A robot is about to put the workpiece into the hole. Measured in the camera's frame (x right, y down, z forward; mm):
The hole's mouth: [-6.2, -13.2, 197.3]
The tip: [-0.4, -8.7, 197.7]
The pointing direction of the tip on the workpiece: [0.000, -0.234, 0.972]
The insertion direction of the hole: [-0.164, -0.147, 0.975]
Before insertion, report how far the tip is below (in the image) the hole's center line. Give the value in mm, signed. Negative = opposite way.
5

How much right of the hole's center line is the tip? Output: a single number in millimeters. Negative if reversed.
6

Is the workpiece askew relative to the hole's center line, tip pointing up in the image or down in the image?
up

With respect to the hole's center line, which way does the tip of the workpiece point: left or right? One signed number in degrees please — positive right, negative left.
9.4
